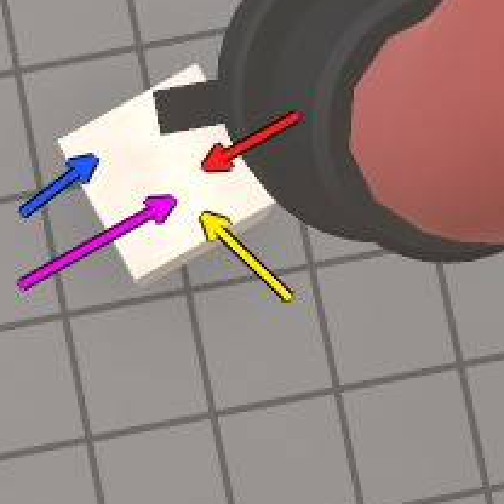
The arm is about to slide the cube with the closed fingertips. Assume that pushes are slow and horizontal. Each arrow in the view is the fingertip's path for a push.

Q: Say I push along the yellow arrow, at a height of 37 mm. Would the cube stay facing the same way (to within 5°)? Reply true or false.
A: true
